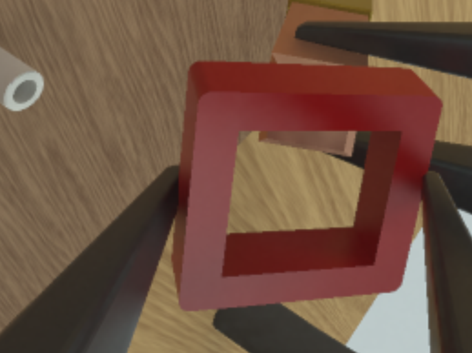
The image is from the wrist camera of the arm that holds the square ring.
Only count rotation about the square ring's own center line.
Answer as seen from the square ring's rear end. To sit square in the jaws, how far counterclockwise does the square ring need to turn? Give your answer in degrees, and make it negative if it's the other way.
9.1
